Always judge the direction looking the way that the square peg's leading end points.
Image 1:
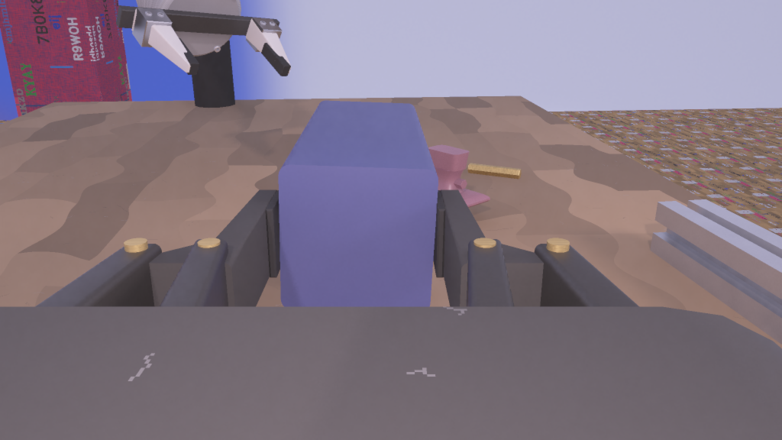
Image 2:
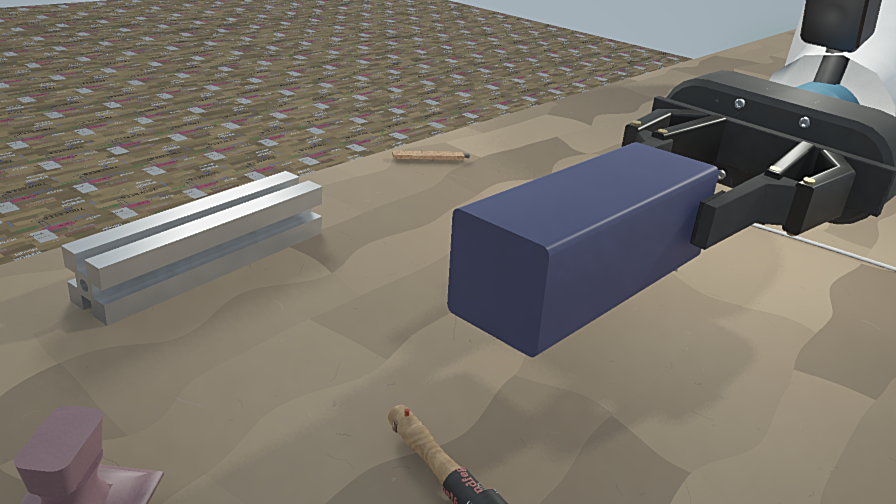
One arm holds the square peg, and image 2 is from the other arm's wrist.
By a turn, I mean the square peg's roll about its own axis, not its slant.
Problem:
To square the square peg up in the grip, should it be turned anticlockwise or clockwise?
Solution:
Anticlockwise
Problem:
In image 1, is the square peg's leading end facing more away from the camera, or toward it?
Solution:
Away
